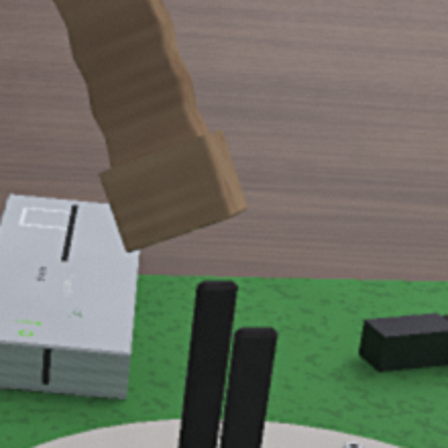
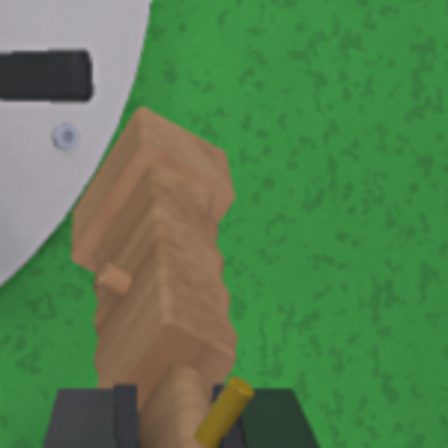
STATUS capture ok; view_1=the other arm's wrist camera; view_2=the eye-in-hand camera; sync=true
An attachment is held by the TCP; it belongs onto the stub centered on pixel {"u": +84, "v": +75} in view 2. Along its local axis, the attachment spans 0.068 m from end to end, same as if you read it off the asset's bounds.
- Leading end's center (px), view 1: [187, 231]
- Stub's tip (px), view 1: [256, 328]
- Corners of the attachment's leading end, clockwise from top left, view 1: [124, 254], [147, 243], [249, 208], [231, 218]
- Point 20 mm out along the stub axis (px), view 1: [275, 196]
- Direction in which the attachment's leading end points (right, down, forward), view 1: [0.33, 0.92, 0.19]
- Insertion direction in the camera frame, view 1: [-0.09, 0.86, 0.50]
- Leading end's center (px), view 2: [149, 184]
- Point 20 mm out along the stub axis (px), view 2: [156, 75]
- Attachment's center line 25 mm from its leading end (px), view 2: [157, 284]
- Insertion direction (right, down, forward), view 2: [-0.40, 0.09, 0.91]
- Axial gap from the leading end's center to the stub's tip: 15.3 mm
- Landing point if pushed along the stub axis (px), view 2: [94, 177]
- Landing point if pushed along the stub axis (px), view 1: [176, 333]
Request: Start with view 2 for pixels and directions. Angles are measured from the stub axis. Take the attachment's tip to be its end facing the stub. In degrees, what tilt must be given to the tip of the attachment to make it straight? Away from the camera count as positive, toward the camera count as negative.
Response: -23°
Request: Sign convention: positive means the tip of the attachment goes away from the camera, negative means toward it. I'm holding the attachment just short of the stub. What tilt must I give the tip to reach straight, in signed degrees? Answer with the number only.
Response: -23
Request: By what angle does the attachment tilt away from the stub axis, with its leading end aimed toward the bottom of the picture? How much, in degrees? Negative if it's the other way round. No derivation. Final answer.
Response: -21
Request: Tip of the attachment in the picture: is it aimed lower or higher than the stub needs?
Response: higher
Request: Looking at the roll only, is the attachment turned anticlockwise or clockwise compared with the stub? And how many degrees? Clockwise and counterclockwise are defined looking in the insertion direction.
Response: Clockwise, 30°
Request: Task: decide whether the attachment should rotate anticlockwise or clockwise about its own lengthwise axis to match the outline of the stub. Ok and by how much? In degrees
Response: Anticlockwise, 30°
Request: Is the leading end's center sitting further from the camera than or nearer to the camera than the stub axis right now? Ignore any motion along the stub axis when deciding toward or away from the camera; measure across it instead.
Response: Further
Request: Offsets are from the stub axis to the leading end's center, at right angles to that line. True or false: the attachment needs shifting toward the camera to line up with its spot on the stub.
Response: True
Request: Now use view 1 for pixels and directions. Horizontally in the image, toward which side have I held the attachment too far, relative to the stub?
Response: The left.
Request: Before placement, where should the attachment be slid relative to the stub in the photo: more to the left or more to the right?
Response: It should be slid more to the right.
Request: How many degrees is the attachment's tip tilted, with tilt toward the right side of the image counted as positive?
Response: 26°
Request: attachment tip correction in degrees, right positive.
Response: -26
